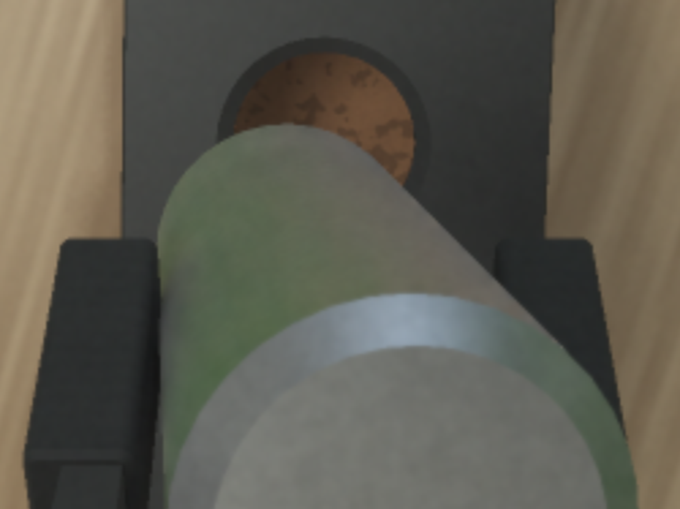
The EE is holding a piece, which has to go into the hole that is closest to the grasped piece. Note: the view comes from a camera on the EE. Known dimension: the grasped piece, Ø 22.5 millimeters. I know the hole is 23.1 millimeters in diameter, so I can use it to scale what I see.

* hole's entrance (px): (323, 144)
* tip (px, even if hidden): (283, 248)
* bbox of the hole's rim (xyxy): [232, 53, 414, 234]
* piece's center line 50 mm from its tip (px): (342, 383)
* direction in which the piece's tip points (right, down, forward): [-0.10, -0.15, 0.98]
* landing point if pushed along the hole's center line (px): (296, 150)
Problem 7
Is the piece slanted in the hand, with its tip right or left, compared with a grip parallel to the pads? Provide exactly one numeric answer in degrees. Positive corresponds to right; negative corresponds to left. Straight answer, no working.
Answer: -5
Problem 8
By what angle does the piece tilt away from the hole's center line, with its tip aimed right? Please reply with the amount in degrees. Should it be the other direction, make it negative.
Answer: -5
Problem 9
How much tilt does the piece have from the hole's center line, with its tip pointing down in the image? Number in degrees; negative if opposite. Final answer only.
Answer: 0
